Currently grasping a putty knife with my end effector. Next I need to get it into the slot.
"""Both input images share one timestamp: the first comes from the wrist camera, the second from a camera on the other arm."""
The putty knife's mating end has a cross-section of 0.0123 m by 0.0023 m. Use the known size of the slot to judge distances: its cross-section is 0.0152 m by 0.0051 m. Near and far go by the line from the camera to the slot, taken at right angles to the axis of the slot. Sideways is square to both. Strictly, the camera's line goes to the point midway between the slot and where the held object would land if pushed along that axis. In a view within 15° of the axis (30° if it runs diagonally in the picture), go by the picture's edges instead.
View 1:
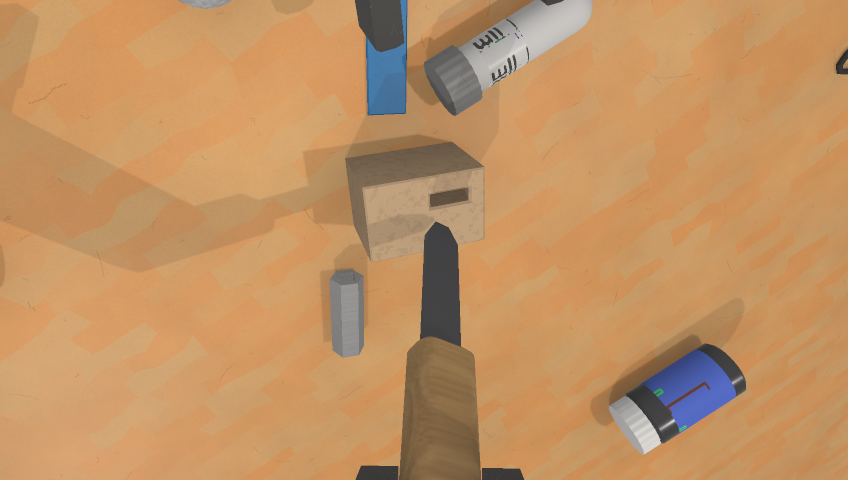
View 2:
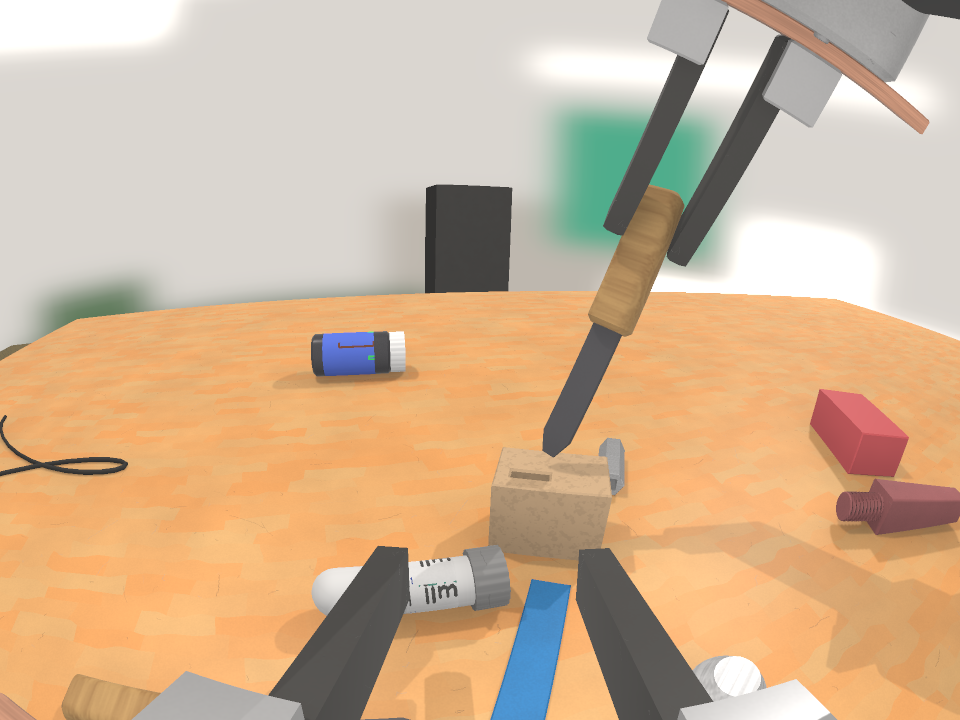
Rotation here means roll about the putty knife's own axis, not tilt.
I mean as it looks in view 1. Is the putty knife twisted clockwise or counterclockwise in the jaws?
Clockwise
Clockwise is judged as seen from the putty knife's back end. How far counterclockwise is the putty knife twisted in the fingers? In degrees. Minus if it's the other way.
-31
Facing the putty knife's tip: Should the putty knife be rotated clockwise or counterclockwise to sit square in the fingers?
Clockwise
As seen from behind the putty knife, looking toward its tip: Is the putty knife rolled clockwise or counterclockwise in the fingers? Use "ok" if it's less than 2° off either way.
Clockwise
